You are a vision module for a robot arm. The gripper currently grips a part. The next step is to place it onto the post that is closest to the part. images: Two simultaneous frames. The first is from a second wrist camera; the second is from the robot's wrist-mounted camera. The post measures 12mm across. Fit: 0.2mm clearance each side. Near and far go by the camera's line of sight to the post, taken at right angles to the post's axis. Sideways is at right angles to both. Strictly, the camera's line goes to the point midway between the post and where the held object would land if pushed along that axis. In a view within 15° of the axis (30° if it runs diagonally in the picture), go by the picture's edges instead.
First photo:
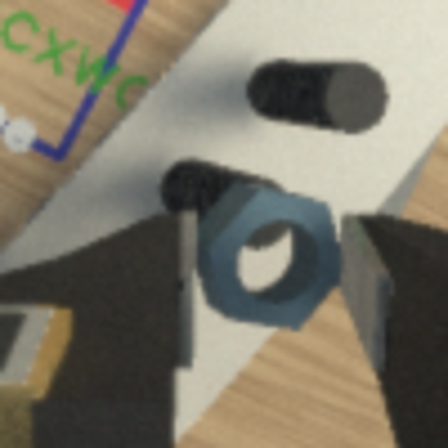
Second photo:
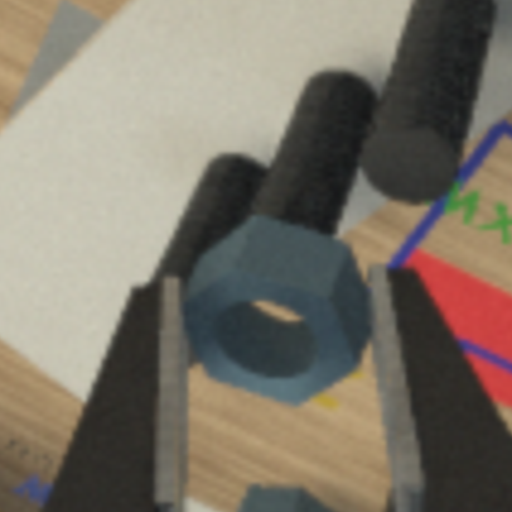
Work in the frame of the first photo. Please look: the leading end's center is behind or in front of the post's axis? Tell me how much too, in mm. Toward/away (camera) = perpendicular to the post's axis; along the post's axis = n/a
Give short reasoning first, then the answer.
The first photo: leading end at [254, 249], post at [259, 214]
The second photo: leading end at [289, 283], post at [277, 264]
Let g be the gap along the axis, d the offset away from the first photo's camera, and s the offset downward in the first photo
s ≈ 5.4 mm
In the first photo it looks 1.1 mm out along the axis: 0.37 g + 0.93 d - 0.03 s = 1.1
In the second photo it looks 1.7 mm out along the axis: 0.71 g - 0.06 d - 0.7 s = 1.7
Solving: g = 7.6 mm, d = -1.7 mm
Answer: 1.7 mm in front
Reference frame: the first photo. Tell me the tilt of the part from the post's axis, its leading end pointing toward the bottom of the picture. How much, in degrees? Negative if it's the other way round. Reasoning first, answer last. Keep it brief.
Leading end at [254, 249]
10 mm back along its center line: [279, 261]
If it were straight, that would be at [278, 260]
The difference has a component of 1.2 px toward the bottom of the picture
At about 6.96 px/mm, that's 1.2 / 6.96 = 0.2 mm
Its tail end leans asin(0.2 / 10) = 1° that way, so its leading end points toward the top of the picture
Answer: -1
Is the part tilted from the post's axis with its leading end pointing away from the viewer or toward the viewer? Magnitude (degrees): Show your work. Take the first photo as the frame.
If it were straight, the part would be seen about 22° from end-on
It's seen about 24° from end-on
Its tail end leans 24 - 22 = 2° away from the viewer, so its leading end points toward the viewer
Answer: 2° toward
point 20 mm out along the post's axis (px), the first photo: [308, 231]
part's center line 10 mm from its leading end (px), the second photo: [266, 339]
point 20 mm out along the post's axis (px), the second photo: [233, 375]
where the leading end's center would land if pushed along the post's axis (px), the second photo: [304, 242]
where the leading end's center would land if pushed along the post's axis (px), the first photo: [237, 242]
